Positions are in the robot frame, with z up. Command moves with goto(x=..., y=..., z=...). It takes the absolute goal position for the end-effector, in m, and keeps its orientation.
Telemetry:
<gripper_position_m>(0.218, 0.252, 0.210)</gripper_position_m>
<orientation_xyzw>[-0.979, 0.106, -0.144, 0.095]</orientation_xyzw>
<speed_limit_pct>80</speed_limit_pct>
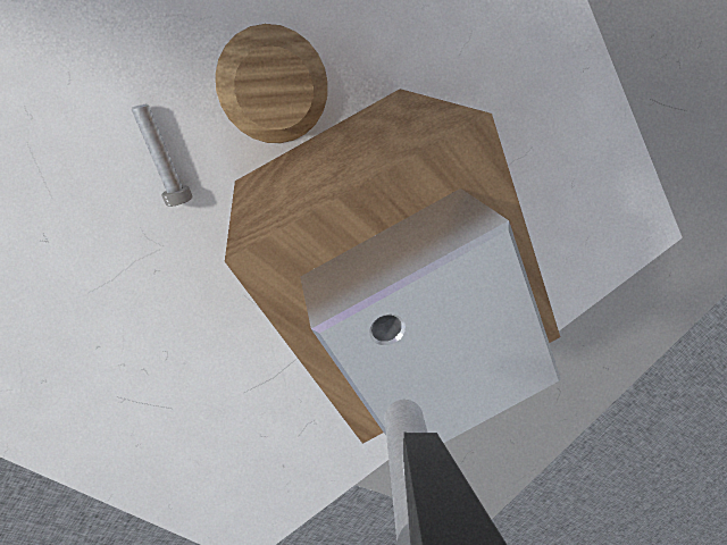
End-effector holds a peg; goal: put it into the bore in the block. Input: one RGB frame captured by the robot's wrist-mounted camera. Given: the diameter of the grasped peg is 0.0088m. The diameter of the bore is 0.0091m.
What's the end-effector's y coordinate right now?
0.252
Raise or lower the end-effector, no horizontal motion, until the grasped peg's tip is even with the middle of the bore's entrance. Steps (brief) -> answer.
Now at (0.218, 0.252, 0.210)
Move by (0.000, 0.000, -0.031)
x: 0.218 + 0.000 = 0.218
y: 0.252 + 0.000 = 0.252
z: 0.210 - 0.031 = 0.179
=> goto(x=0.218, y=0.252, z=0.179)
